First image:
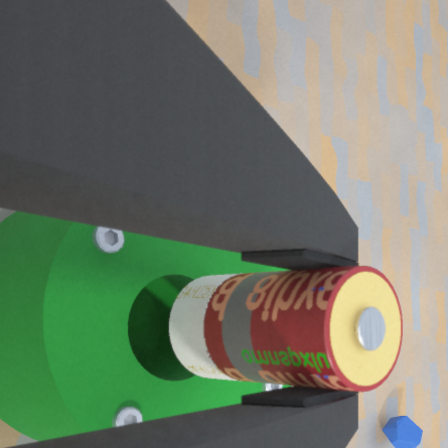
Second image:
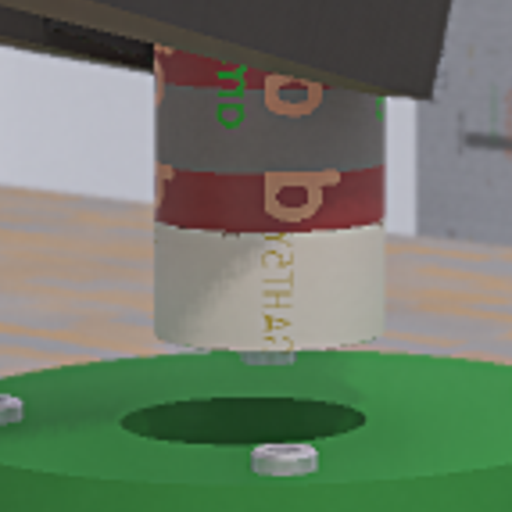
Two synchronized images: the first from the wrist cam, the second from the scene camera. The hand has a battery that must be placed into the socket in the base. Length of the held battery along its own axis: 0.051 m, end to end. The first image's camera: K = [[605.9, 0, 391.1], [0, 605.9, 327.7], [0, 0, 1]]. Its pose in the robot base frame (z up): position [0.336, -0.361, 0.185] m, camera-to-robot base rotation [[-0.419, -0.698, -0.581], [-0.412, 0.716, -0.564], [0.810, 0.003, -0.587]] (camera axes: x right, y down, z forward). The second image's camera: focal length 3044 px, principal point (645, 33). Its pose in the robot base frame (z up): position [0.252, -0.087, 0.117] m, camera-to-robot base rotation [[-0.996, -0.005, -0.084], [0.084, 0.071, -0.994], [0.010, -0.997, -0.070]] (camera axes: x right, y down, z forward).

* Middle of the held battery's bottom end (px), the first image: (213, 326)
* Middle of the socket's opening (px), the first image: (177, 327)
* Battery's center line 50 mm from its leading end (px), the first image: (368, 328)
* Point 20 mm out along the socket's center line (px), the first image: (228, 327)
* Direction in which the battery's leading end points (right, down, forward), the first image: [-0.81, -0.01, 0.59]
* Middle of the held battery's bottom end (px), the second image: (269, 333)
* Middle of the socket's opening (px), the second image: (243, 420)
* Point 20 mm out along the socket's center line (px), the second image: (244, 242)
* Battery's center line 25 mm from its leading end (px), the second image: (270, 113)
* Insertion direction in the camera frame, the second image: [-0.01, 1.00, 0.07]
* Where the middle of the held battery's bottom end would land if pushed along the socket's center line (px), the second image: (269, 414)
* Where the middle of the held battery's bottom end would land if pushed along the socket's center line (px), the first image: (191, 326)
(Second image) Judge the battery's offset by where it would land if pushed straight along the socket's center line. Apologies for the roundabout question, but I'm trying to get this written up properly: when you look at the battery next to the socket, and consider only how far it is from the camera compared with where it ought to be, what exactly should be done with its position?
Move it closer to the camera
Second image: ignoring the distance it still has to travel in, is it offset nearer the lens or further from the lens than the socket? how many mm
further from the lens, 2.9 mm
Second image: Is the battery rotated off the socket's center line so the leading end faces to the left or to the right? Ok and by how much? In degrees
Left, 0.3°
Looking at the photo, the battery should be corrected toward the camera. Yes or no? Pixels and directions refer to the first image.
Yes
